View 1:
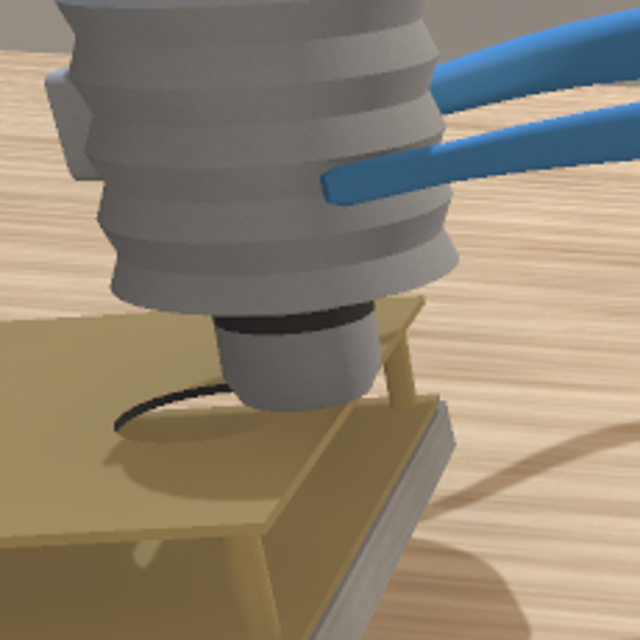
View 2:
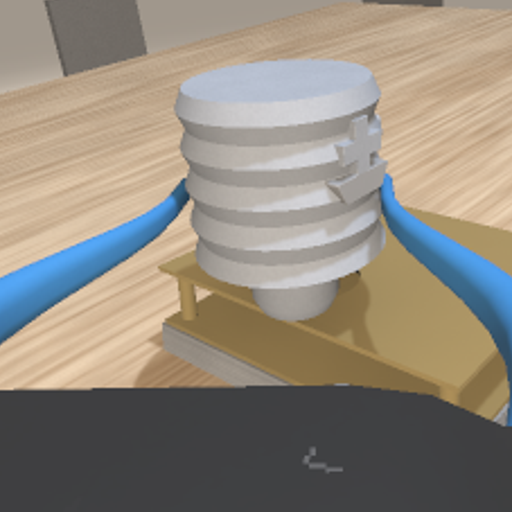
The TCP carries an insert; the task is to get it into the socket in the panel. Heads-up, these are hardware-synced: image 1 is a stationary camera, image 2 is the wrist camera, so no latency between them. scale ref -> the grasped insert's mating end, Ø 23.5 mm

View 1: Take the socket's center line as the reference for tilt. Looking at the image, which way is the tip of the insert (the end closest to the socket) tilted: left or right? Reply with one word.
left
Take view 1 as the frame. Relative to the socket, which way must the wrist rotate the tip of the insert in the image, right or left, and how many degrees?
Right, 2 degrees
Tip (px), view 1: (306, 390)
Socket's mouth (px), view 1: (206, 411)
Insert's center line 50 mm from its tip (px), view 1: (254, 40)
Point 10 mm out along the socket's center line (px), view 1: (191, 346)
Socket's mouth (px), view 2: (314, 277)
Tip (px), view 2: (297, 300)
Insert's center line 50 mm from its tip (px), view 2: (281, 124)
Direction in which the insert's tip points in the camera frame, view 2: [0.05, 0.94, 0.33]
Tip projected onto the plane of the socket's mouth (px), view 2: (297, 302)
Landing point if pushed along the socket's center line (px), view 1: (307, 394)
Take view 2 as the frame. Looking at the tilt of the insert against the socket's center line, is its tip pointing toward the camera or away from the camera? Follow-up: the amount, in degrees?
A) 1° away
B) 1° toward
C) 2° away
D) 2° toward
C
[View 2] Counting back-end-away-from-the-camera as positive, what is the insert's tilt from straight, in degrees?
-2 degrees
